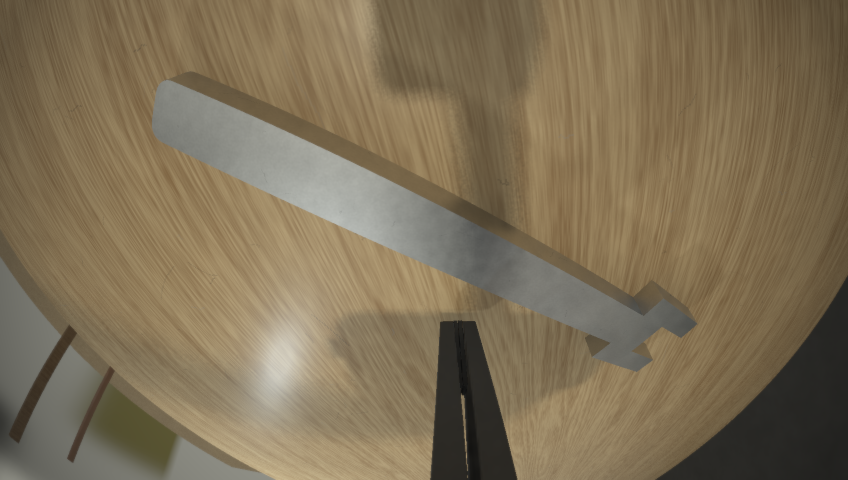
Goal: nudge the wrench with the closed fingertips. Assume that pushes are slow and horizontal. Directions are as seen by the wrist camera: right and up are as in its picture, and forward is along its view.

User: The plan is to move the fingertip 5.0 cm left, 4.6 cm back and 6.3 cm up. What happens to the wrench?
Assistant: It slides, and turns clockwise by about 10° (seen from above).

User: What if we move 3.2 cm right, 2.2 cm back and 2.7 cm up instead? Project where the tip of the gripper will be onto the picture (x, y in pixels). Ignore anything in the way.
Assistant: (552, 263)

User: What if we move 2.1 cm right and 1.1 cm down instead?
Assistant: (504, 349)

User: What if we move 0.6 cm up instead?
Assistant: (457, 312)

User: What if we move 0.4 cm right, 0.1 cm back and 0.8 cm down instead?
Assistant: (467, 343)

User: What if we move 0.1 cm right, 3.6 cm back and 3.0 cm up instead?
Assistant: (474, 258)
